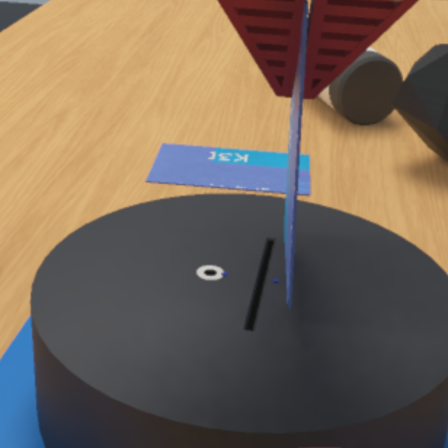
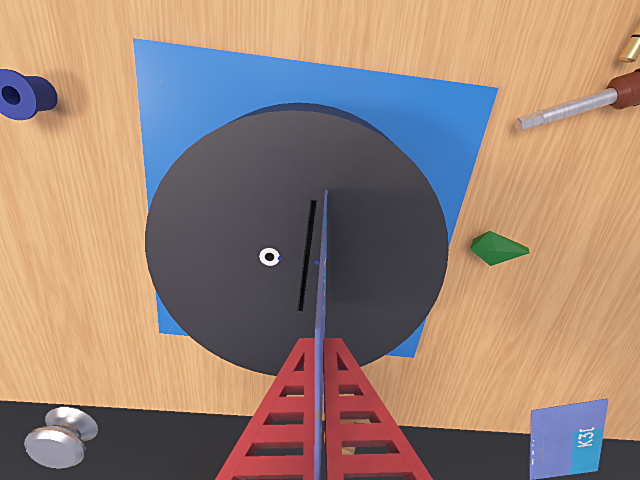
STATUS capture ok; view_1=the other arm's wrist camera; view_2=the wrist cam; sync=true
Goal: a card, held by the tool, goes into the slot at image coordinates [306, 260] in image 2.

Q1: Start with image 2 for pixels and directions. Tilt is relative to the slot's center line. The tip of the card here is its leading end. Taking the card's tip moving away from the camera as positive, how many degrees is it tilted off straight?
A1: 3°
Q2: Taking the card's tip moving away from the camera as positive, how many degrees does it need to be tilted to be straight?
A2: -3°
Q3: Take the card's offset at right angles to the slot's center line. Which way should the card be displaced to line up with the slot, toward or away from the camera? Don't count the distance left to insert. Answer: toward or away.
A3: away
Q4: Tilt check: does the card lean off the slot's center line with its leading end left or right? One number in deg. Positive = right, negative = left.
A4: 2
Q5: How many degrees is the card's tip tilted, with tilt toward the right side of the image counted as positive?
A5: 2°
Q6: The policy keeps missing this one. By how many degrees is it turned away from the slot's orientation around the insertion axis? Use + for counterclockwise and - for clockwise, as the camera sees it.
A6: 7°
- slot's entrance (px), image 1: (261, 279)
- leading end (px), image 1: (287, 265)
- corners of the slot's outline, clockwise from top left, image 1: (268, 238), (274, 239), (252, 329), (245, 328)
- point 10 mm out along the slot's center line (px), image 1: (263, 251)
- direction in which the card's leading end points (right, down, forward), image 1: [-0.01, 0.92, 0.38]
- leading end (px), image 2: (325, 252)
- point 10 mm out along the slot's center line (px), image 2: (305, 273)
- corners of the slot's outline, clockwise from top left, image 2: (311, 202), (316, 202), (302, 311), (298, 311)
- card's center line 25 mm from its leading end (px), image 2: (324, 282)
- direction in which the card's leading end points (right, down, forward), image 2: [0.04, -0.37, 0.93]
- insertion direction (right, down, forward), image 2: [0.00, -0.41, 0.91]
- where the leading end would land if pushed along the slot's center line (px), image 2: (325, 249)
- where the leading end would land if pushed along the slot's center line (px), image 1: (286, 272)
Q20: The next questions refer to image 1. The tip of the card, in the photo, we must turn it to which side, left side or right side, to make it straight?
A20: left
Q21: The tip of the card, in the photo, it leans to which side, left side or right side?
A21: right
